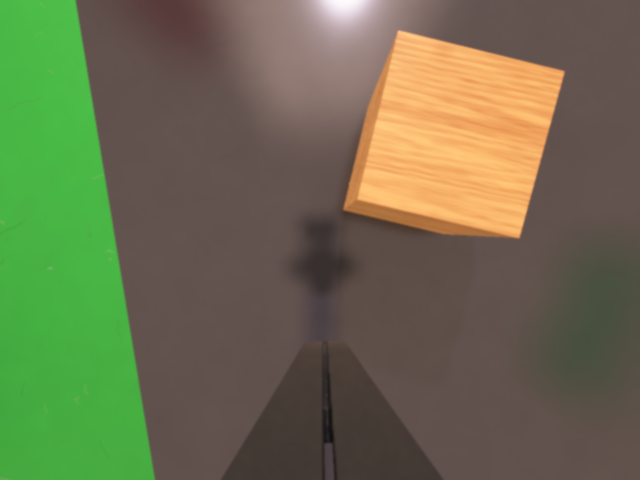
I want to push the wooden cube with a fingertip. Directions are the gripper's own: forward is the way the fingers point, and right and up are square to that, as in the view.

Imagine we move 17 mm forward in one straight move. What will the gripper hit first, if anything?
Nothing
